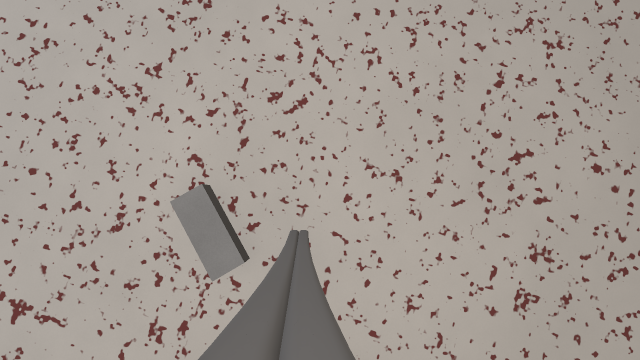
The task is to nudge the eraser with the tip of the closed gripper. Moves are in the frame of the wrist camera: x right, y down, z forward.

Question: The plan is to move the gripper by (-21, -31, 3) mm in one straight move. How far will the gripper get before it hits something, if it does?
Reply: All the way
